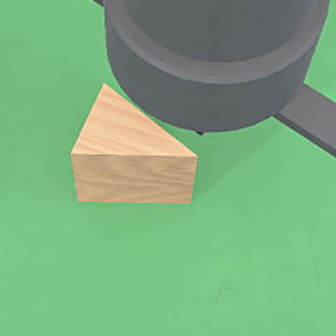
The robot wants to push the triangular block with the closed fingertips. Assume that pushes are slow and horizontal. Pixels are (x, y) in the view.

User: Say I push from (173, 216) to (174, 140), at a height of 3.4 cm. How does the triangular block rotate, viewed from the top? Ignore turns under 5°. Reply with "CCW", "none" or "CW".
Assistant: CCW

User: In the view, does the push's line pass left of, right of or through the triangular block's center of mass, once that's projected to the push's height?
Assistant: Right of it

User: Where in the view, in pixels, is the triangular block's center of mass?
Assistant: (124, 156)

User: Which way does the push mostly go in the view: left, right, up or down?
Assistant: up
